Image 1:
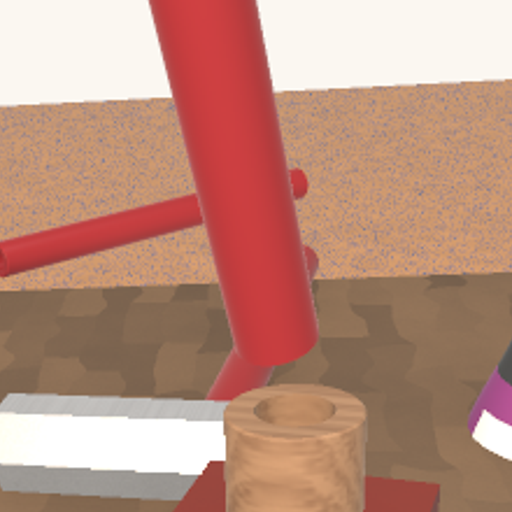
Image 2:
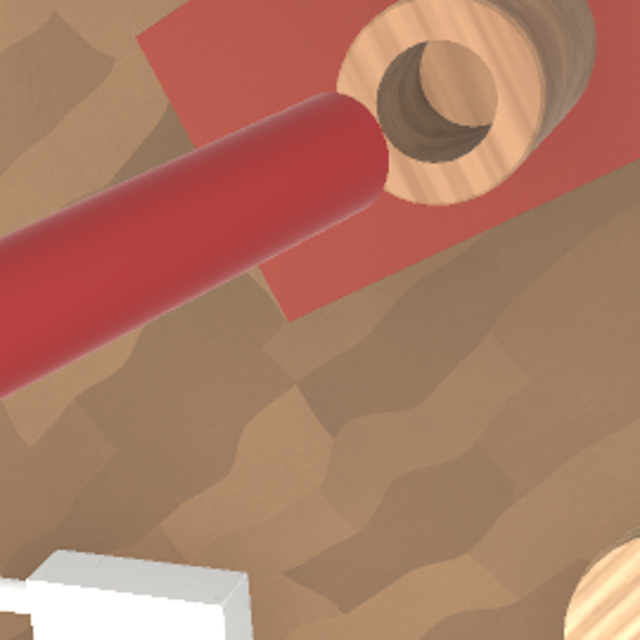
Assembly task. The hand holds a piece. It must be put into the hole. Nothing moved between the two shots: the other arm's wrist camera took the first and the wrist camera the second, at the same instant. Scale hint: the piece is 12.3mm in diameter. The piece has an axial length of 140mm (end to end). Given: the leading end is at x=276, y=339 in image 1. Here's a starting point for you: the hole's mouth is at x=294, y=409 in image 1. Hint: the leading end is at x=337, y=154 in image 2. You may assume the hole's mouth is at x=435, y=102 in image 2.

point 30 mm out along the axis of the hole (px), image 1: x=295, y=215
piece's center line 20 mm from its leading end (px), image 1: x=250, y=220
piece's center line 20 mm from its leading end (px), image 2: x=205, y=218
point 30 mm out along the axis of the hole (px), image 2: x=342, y=179
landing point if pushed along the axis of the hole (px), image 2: x=379, y=121
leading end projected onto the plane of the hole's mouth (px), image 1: x=277, y=425
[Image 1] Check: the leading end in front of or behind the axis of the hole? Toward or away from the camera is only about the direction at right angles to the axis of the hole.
in front
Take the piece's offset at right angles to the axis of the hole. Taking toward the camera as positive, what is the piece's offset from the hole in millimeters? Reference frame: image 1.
5.7 mm
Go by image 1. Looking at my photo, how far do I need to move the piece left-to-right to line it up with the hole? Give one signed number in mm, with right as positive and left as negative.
+2.6 mm
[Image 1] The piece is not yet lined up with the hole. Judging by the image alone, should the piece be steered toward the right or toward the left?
Toward the right
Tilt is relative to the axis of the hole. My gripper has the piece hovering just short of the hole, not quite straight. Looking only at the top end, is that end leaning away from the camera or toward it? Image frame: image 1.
Toward the camera.
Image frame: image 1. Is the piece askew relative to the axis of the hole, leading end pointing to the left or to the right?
right
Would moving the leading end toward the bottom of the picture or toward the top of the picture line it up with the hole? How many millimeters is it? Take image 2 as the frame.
up, 2.8 mm
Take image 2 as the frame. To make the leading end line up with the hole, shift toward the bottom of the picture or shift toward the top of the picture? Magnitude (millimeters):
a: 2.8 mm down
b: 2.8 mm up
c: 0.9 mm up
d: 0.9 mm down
b
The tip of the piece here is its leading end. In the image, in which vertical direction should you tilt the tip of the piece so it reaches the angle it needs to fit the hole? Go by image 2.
Down
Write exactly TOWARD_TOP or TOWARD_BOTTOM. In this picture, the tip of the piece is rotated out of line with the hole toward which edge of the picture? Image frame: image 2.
TOWARD_TOP
